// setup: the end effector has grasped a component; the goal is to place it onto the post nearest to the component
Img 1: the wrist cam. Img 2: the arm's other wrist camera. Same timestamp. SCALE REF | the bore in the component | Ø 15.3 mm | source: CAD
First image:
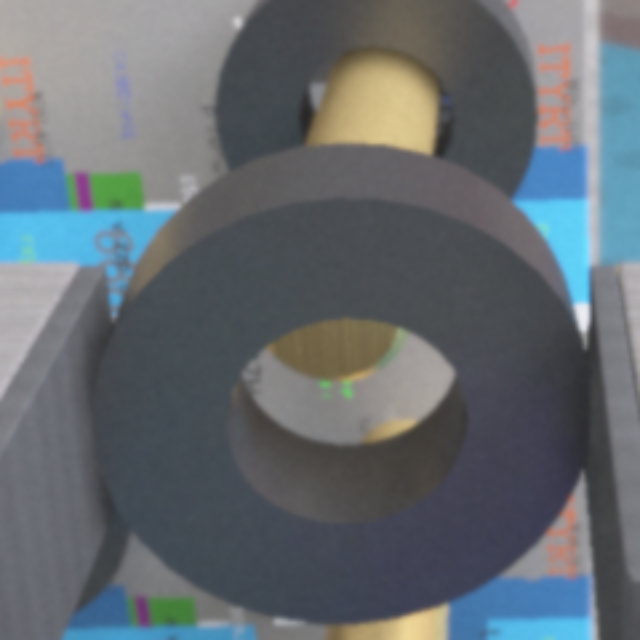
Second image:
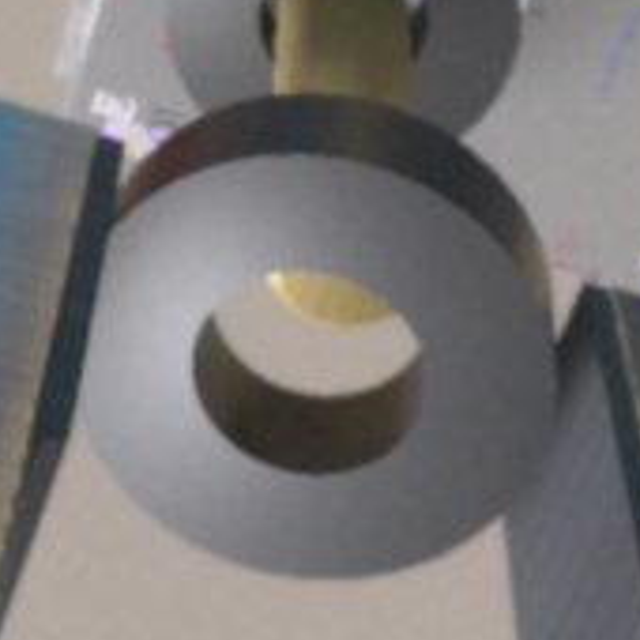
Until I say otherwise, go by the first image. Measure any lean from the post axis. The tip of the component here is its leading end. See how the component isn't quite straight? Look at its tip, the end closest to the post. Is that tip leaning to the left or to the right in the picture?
Left

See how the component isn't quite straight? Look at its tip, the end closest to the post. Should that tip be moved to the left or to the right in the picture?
Right

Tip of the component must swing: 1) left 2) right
2

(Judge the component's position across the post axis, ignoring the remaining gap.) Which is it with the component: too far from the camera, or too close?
Too close to the camera, 0.6 mm.

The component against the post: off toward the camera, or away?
toward the camera

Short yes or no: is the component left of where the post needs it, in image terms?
No

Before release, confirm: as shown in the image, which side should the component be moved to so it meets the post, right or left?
Left

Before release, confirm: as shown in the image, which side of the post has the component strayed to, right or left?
Right
